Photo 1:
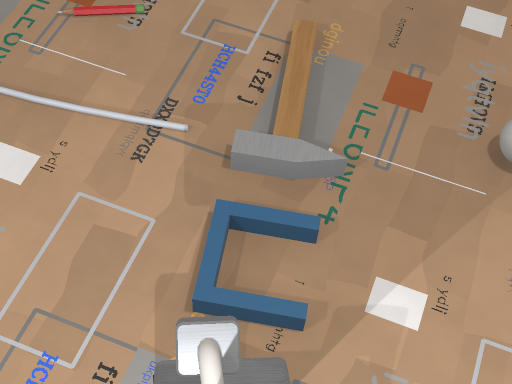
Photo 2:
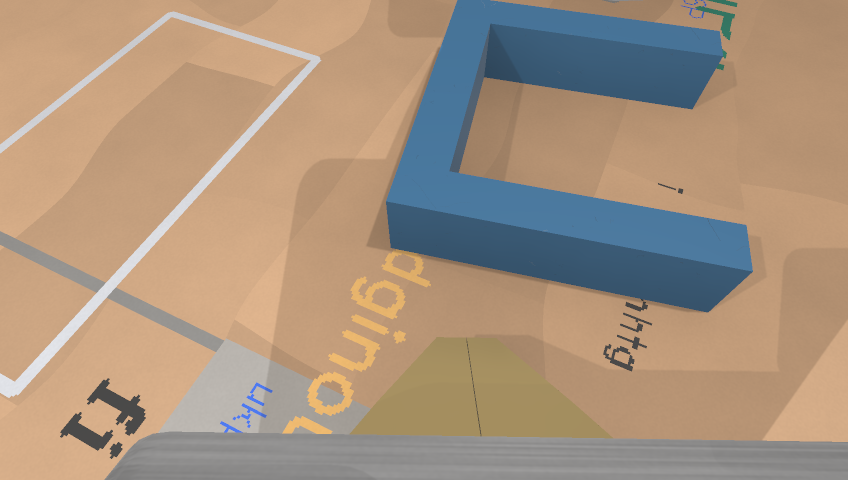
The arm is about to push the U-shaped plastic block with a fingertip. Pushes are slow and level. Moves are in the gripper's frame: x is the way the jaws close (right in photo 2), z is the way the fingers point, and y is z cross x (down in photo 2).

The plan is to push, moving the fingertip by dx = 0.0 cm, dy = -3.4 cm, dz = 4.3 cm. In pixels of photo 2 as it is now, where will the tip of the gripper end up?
(460, 194)

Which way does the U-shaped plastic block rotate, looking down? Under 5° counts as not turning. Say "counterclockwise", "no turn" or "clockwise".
clockwise
